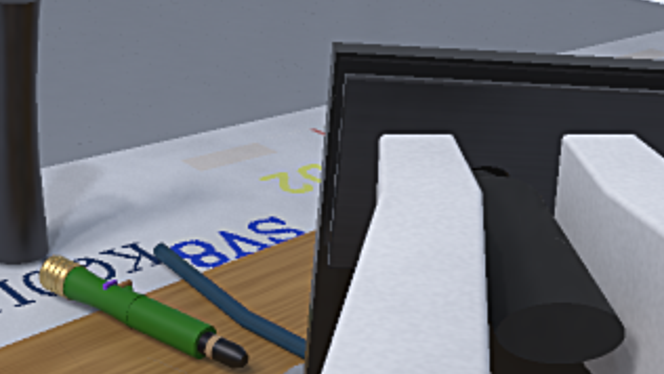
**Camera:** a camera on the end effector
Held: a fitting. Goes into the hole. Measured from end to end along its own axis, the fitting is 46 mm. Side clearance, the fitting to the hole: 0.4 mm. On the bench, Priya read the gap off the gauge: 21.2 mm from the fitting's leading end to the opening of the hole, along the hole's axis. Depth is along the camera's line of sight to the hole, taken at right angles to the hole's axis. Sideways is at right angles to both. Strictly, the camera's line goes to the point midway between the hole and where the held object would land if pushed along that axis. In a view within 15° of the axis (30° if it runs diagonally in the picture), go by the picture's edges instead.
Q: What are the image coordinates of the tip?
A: [476, 174]
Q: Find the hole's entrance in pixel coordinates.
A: [487, 176]
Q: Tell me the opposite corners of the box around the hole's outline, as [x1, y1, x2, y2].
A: [468, 167, 507, 185]
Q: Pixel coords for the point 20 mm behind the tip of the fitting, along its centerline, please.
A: [507, 232]
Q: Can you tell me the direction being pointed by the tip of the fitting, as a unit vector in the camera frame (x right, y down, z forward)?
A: [0.00, -0.34, 0.94]
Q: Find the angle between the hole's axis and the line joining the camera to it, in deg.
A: 25°
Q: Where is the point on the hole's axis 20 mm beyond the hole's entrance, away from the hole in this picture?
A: [515, 227]
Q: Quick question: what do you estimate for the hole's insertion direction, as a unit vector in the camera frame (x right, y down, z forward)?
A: [0.00, -0.34, 0.94]
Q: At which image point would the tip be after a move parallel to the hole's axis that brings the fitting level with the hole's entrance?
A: [450, 125]
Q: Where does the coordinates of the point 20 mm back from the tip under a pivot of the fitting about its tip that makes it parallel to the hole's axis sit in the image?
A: [507, 232]
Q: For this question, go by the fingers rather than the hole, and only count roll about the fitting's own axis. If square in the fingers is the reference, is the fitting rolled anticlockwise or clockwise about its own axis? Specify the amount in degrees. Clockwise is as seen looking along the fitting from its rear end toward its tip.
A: Clockwise, 2°
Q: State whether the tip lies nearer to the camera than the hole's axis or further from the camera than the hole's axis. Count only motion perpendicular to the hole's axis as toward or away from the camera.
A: Nearer
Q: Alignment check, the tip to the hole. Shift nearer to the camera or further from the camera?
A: Further
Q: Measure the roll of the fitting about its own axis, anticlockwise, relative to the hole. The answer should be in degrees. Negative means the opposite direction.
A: 1
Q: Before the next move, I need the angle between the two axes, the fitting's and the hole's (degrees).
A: 0°
